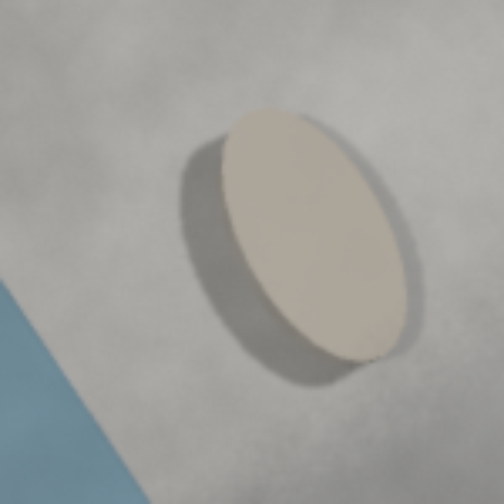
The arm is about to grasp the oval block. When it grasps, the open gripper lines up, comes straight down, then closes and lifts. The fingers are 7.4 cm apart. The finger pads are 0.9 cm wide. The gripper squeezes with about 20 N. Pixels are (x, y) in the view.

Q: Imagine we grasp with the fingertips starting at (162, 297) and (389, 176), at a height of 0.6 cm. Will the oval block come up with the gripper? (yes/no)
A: yes
